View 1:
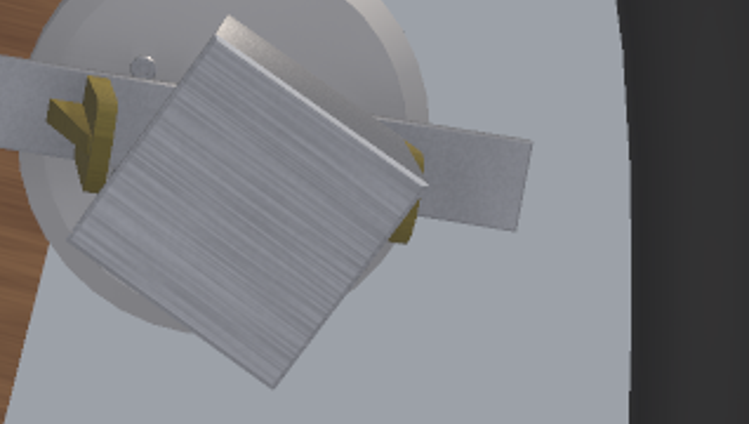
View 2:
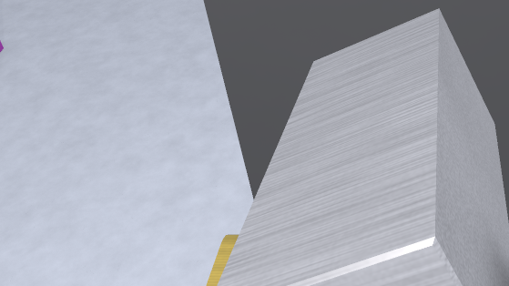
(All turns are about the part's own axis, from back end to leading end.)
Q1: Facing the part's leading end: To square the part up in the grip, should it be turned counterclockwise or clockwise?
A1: Counterclockwise

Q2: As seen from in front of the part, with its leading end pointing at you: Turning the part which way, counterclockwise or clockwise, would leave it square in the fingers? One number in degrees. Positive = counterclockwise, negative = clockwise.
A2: 26

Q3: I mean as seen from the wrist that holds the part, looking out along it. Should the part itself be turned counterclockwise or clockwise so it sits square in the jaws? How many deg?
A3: 26° clockwise

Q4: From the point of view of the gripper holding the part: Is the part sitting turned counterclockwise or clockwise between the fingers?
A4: Counterclockwise
